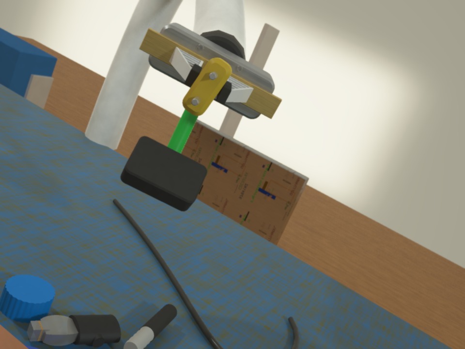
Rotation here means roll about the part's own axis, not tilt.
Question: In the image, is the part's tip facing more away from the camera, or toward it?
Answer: Toward
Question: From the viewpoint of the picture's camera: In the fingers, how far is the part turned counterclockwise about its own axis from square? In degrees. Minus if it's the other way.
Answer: -7
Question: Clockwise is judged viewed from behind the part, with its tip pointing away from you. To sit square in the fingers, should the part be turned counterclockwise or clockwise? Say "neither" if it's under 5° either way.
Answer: Clockwise
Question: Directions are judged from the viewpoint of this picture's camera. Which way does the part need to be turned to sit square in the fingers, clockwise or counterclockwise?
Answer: Counterclockwise
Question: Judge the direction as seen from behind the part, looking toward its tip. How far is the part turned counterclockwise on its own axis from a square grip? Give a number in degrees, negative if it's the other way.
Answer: 7
